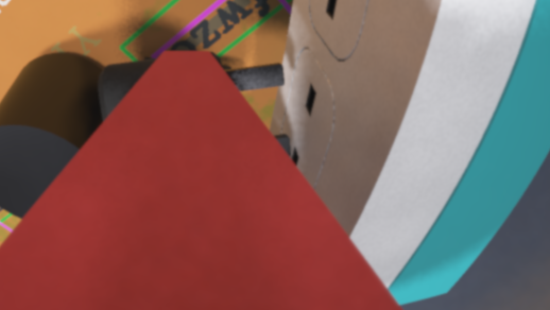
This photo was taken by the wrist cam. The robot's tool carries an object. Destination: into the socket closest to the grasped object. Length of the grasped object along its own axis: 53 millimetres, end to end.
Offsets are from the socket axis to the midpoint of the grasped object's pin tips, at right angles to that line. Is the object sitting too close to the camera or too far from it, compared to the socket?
Too far
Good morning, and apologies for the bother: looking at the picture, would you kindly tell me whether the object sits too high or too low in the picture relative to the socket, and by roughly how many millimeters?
Too high, by 6 mm
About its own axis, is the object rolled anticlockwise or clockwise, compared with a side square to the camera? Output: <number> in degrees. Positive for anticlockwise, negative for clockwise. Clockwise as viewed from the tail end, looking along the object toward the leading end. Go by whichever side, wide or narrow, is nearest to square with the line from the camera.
-14
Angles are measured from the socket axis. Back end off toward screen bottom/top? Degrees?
Toward screen bottom, 9°
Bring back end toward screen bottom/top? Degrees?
Toward screen top, 9°
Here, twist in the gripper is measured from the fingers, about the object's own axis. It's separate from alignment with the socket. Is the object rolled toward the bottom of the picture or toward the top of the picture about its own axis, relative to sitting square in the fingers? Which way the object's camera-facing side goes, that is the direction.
up
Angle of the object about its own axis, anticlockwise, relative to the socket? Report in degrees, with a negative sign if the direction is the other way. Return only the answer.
23
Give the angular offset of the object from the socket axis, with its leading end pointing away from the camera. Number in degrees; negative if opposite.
-7
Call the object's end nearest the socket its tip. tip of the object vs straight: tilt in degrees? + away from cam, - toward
-7°
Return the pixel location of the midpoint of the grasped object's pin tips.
(286, 110)
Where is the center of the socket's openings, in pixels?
(302, 132)
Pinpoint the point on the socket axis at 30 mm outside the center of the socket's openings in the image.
(195, 131)
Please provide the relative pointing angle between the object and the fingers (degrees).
89 degrees
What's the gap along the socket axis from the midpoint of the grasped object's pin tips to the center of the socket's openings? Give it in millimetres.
3 mm
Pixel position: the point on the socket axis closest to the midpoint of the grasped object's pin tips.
(293, 132)
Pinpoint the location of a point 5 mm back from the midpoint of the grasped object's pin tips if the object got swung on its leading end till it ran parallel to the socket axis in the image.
(270, 109)
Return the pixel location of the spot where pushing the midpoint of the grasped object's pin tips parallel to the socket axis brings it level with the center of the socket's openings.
(294, 110)
